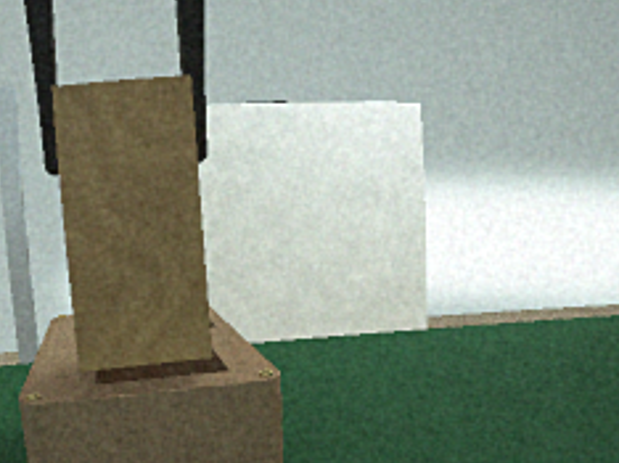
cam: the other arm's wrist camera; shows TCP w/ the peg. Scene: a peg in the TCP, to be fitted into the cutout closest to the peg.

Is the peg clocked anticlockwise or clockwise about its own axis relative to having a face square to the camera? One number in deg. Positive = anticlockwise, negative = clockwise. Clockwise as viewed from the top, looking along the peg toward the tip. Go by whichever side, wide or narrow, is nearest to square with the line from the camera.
+2

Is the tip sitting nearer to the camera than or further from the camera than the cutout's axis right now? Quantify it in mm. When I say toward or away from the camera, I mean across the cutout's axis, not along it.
Unclear from this view: somewhere between 13.0 mm nearer and 4.0 mm further. A closer look or another angle would help.

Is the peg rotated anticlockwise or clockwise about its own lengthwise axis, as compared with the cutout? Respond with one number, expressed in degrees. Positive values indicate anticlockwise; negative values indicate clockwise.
-1

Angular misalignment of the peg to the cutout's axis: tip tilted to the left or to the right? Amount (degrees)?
0°

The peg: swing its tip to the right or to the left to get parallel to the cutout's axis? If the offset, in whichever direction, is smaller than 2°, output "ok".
ok

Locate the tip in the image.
(142, 351)

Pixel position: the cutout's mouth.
(157, 362)

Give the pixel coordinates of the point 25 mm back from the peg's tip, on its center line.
(136, 277)

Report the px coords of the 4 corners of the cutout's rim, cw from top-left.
(96, 355), (209, 344), (229, 371), (95, 384)

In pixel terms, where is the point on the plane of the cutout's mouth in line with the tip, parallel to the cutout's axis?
(144, 368)

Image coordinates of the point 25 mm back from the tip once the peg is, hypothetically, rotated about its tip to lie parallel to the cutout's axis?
(136, 277)
